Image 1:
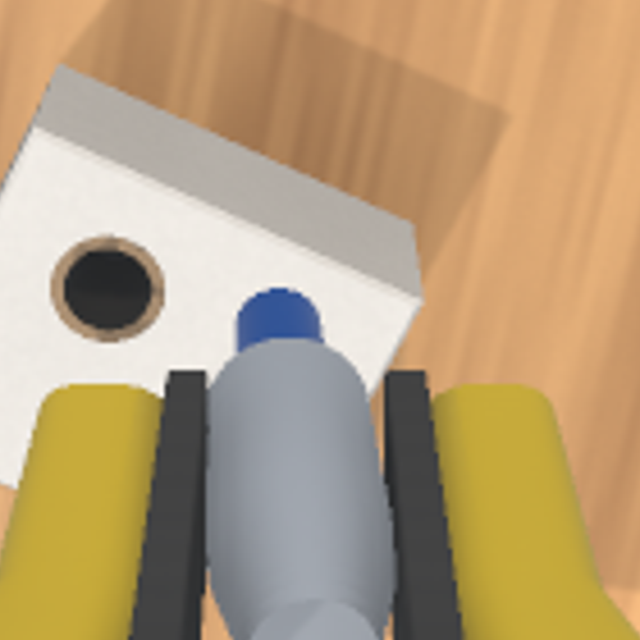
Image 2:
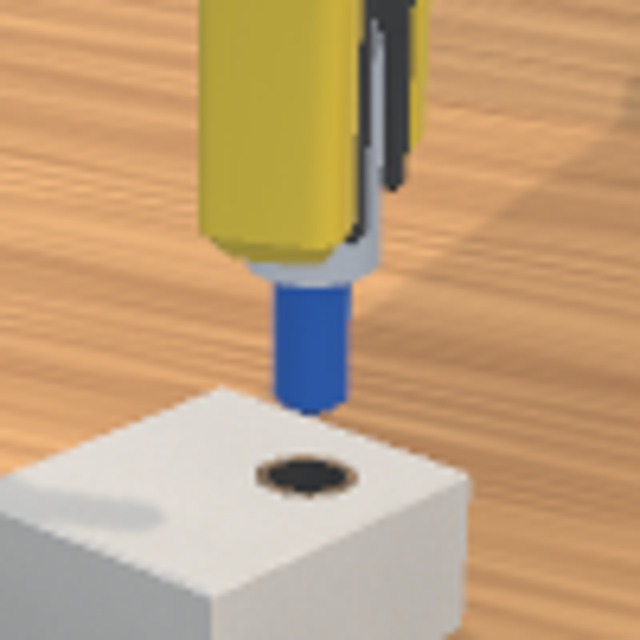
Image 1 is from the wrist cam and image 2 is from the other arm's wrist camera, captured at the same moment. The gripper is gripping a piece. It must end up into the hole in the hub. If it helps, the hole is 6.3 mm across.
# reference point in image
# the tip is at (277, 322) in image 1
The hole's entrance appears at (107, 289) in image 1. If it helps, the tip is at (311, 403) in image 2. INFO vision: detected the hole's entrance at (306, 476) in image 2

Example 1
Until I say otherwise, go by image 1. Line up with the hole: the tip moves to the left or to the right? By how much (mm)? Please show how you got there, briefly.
Tip at (277, 322), hole at (107, 289)
Gap along the axis ≈ 11.0 mm
Pushed straight in, it lands at (278, 246)
Its miss has a component of 164.1 px to the right
Scale that way ≈ 14.3 px/mm
Offset = 164.1 / 14.3 = 11.5 mm
Answer: Left, 11.5 mm
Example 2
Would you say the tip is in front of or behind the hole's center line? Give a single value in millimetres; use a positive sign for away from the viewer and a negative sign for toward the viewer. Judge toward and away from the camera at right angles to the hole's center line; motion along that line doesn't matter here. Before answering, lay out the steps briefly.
Image 1: tip at (277, 322), hole at (107, 289)
Image 2: tip at (311, 403), hole at (306, 476)
Let g be the gap along the axis, d the offset away from image 1's camera, and s the offset to the right in image 1
s ≈ 11.5 mm
In image 1 it looks -0.2 mm out along the axis: 0.45 g + 0.89 d - 0.09 s = -0.2
In image 2 it looks 5.2 mm out along the axis: 0.92 g + 0.15 d - 0.37 s = 5.2
Solving: g = 11.0 mm, d = -4.6 mm
Answer: -4.6
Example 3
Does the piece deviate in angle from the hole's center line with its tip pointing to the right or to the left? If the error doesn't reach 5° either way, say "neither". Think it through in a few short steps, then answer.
Tip at (277, 322)
30 mm back along its center line: (309, 626)
If it were straight, that would be at (270, 626)
The difference has a component of 39.1 px to the right
At about 21.25 px/mm, that's 39.1 / 21.25 = 1.8 mm
Its back end leans asin(1.8 / 30) = 3° that way, so its tip points to the left
Answer: neither
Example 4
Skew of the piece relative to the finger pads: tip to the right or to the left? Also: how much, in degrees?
Left, 4°
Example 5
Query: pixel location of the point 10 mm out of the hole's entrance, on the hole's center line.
(91, 360)
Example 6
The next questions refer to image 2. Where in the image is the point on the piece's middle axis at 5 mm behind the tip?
(311, 339)
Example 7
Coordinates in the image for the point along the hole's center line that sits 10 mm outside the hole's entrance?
(309, 353)
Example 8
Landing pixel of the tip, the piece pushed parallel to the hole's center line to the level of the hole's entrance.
(307, 543)
